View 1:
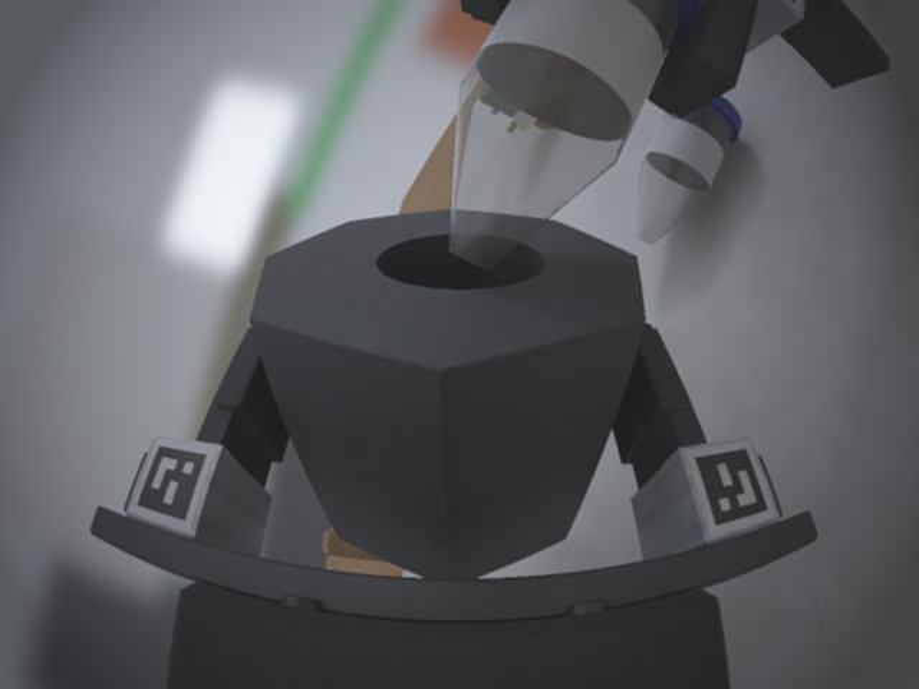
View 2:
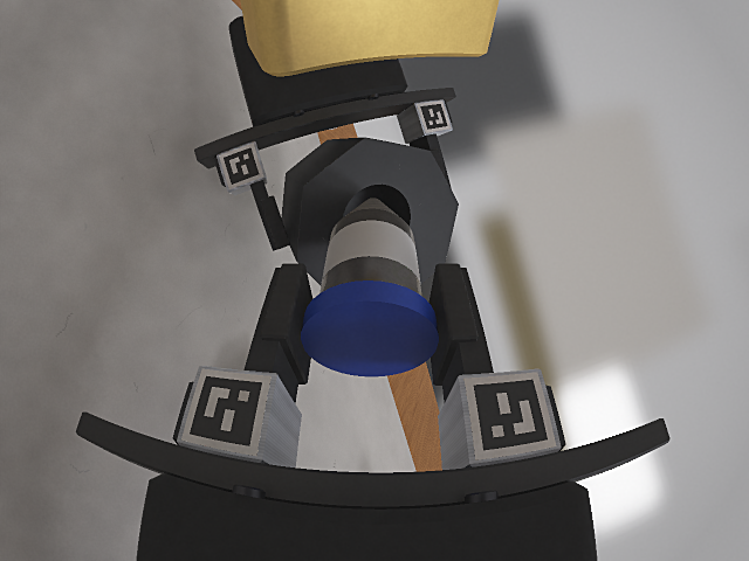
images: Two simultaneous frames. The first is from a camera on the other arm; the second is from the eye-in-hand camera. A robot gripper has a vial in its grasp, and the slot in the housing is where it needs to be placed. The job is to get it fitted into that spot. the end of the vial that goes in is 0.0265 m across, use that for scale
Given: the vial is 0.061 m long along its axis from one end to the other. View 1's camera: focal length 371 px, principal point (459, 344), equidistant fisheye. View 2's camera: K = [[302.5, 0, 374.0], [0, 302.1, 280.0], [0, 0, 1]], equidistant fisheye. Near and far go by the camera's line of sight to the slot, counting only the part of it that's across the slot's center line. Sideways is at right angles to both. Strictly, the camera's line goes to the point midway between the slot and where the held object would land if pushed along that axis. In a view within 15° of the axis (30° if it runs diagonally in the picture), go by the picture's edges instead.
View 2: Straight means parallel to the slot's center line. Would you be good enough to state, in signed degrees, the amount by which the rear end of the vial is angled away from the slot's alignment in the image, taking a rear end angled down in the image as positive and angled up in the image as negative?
+28°
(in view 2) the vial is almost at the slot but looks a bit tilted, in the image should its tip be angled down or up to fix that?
its tip should be angled down.
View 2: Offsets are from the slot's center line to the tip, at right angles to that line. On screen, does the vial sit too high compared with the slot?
Yes
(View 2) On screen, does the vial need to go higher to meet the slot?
No
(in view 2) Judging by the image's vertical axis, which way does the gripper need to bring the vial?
Down
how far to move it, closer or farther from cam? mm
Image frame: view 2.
farther, 6.0 mm
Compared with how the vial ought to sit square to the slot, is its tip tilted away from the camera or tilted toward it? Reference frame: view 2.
Away from the camera
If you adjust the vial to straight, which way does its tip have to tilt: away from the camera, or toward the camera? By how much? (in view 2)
Toward the camera, 9 degrees
